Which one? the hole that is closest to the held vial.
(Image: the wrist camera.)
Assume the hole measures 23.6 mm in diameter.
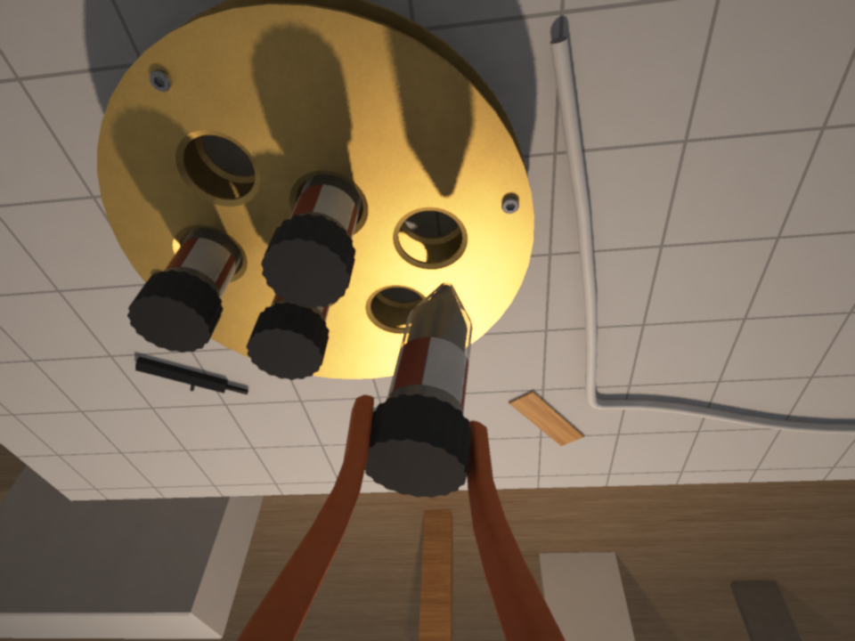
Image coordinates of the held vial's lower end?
x=446, y=288
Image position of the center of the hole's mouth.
x=430, y=240
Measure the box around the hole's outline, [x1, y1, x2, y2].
[398, 212, 462, 265]
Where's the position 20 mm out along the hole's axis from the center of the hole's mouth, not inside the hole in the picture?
x=428, y=274
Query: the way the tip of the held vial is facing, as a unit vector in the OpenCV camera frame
[0.14, -0.67, 0.73]
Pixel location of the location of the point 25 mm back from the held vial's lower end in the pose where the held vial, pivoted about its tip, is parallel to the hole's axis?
x=445, y=341
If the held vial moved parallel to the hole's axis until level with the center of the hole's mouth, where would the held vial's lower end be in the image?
x=447, y=249
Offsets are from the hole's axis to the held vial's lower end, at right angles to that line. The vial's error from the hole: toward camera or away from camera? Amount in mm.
Away from camera, 4 mm.
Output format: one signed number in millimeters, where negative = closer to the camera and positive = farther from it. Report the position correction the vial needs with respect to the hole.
-4
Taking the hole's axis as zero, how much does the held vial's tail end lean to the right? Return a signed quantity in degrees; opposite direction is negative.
-6
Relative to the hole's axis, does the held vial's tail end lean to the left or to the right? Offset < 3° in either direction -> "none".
left
